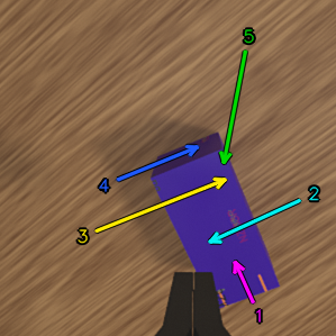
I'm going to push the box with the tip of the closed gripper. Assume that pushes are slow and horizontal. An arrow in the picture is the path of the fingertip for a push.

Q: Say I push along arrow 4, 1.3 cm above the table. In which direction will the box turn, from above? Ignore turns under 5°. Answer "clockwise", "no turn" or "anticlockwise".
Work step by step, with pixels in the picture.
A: The push goes from [118, 179] to [196, 147].
In the picture, it goes mostly right.
The center of mass is at [216, 219]. Projected to the push's height, it's at [216, 214].
The push's line passes above the center of mass.
Pushing right, above the center of mass, turns it clockwise.
Answer: clockwise
